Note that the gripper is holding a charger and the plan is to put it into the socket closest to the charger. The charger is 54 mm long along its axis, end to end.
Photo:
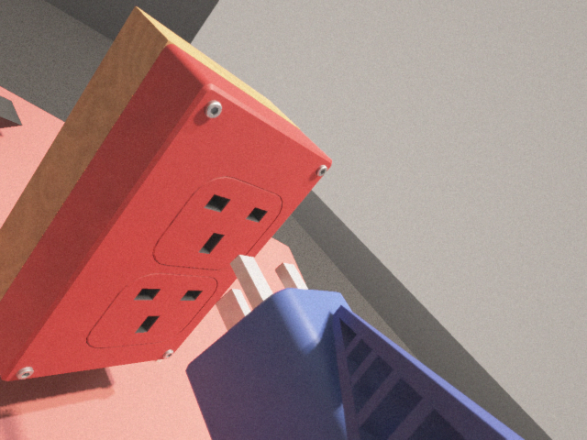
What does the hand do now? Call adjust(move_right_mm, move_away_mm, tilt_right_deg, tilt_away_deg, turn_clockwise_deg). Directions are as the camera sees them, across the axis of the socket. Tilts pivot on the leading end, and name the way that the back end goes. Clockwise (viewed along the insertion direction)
adjust(4.9, 10.3, 7, -3, -1)
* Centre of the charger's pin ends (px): [242, 281]
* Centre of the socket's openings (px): [223, 228]
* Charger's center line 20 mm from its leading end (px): [271, 338]
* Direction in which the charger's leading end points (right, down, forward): [-0.47, -0.75, 0.47]
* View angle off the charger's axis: 66°
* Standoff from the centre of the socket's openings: 2.78 cm
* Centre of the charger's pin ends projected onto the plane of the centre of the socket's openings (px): [201, 222]
